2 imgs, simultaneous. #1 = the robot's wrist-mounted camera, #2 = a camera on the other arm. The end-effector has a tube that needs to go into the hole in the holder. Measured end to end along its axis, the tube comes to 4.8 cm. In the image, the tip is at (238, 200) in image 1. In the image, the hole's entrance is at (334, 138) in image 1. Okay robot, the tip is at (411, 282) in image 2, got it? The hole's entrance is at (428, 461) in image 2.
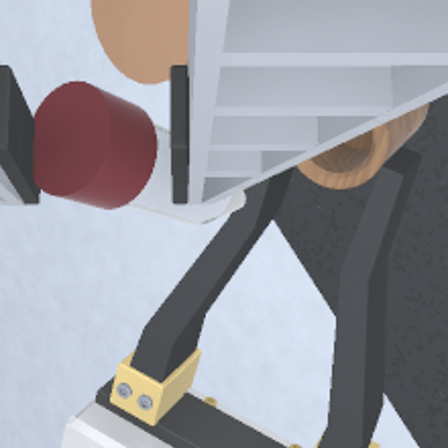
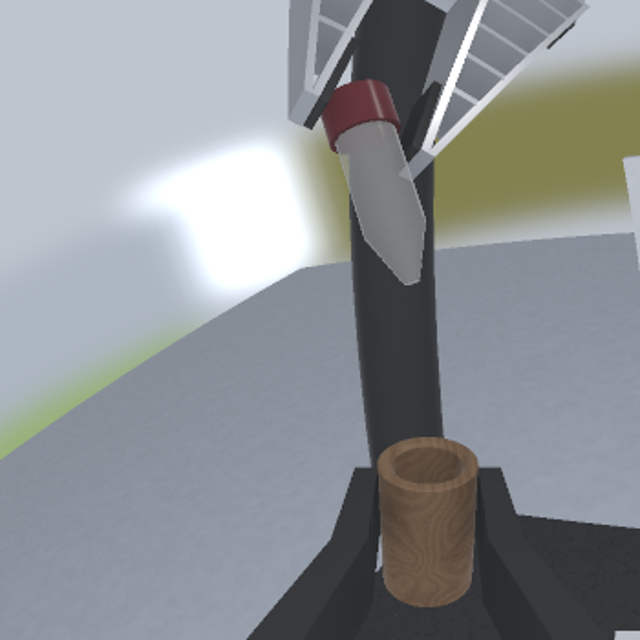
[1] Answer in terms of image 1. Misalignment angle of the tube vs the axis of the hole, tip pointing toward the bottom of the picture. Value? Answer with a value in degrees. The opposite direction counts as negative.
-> 29
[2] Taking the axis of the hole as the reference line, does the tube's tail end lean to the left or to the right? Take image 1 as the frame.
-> Left
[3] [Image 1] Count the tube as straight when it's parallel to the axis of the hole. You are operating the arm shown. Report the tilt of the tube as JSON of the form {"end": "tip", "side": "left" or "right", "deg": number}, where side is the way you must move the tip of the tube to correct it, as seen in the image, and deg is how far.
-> {"end": "tip", "side": "left", "deg": 11}
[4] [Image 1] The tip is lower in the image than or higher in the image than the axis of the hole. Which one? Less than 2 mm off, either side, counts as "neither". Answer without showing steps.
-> neither
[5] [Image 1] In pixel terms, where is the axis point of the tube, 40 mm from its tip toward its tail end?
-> (102, 151)
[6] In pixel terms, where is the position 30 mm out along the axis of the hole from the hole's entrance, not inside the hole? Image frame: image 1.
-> (287, 178)
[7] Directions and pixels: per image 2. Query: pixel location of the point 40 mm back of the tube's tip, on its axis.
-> (362, 127)
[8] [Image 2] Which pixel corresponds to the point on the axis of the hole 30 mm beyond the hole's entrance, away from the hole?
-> (428, 351)
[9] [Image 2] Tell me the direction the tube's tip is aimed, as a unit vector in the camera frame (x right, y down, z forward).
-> [0.30, 0.96, 0.01]
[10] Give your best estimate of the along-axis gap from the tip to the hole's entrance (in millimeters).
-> 46.6 mm
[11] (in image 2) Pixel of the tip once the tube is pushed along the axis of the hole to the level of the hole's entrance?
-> (413, 462)
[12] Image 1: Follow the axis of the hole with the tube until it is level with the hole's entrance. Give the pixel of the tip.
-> (320, 135)
